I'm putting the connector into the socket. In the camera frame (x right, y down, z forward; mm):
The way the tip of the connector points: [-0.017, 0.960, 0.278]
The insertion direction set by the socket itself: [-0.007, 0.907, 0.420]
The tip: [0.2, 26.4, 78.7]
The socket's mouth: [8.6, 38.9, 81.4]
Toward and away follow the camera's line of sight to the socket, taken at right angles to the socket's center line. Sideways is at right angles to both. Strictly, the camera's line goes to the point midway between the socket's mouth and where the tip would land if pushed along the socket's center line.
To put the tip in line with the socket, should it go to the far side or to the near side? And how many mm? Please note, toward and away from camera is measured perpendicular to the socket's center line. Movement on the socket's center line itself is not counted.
2.1 mm to the near side

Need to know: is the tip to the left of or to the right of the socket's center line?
Left

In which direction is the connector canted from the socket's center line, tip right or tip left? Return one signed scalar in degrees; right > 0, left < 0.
0

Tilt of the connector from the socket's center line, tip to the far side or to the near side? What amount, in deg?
9 deg to the near side
